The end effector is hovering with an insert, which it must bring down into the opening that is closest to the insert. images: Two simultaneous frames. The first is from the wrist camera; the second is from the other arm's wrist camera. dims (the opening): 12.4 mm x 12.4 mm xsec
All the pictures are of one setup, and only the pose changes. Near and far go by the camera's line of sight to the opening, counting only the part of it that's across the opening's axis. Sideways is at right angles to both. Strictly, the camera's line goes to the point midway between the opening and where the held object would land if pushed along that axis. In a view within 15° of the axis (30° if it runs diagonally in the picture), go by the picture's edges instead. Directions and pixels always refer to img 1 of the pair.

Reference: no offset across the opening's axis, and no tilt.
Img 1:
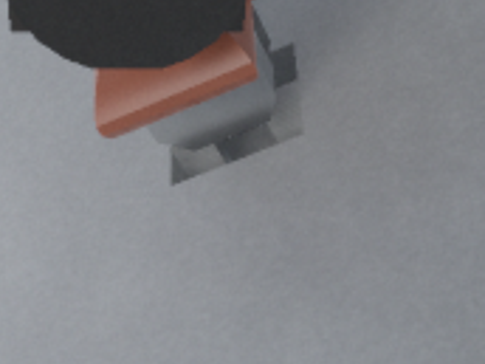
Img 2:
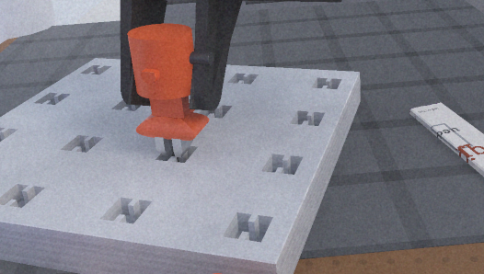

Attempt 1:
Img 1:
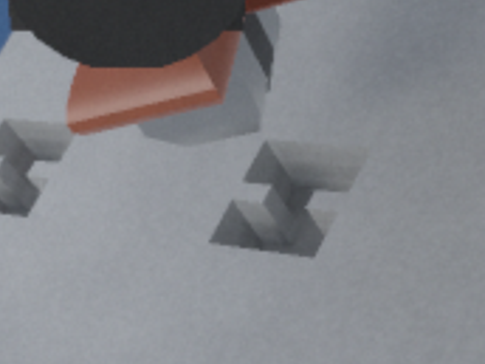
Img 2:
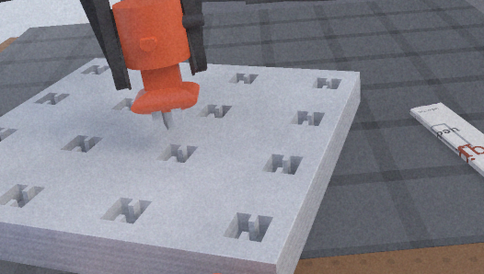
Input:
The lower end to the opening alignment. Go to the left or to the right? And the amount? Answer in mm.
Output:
0 mm
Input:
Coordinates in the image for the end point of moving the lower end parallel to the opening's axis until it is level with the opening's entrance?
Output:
x=287, y=194
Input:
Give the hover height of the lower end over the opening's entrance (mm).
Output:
12 mm

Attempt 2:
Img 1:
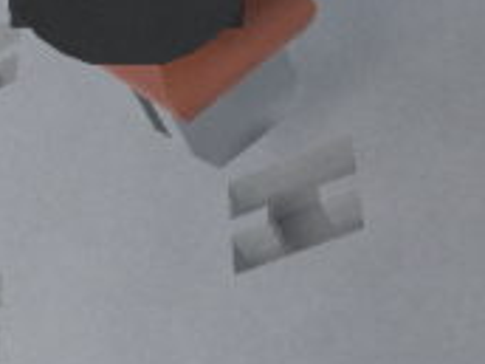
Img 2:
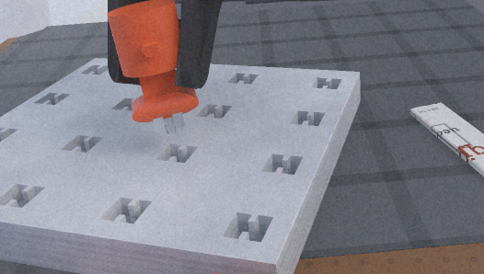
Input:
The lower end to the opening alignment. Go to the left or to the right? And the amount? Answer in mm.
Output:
Right, 1 mm
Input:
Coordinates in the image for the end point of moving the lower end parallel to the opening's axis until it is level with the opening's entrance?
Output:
x=278, y=208
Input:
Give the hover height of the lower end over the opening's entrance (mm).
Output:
10 mm

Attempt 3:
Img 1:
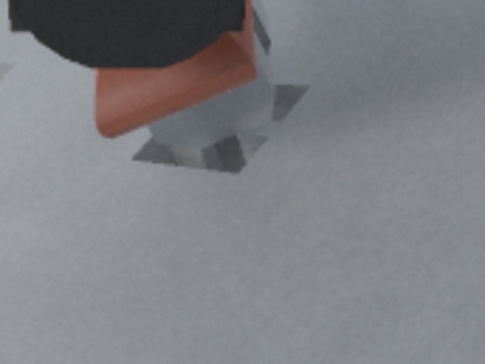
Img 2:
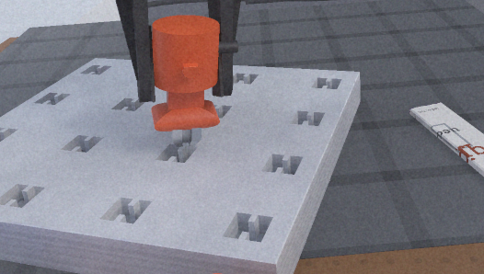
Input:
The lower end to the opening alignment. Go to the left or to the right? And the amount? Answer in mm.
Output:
Left, 1 mm
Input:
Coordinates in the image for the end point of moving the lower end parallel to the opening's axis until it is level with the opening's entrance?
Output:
x=241, y=140
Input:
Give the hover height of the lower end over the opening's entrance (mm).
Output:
3 mm
